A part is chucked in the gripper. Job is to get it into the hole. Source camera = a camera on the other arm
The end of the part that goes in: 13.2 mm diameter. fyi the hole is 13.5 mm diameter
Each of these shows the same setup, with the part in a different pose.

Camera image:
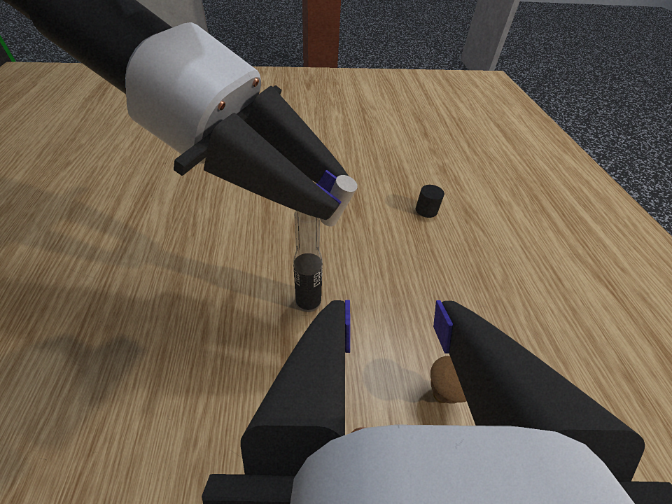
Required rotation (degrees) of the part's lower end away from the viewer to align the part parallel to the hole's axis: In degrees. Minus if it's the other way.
-6
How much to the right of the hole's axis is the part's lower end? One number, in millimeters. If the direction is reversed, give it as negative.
+14.6
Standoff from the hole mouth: 2.0 mm

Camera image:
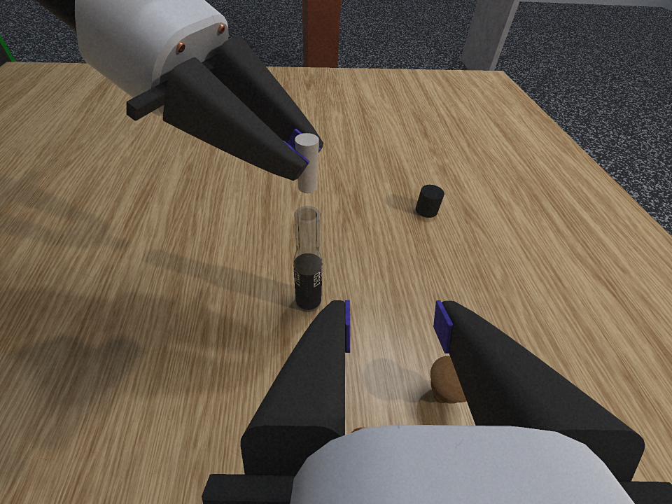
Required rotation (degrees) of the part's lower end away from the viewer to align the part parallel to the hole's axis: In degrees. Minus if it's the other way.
0
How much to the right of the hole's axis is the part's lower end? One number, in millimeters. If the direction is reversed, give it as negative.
+0.4
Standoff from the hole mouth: 21.6 mm
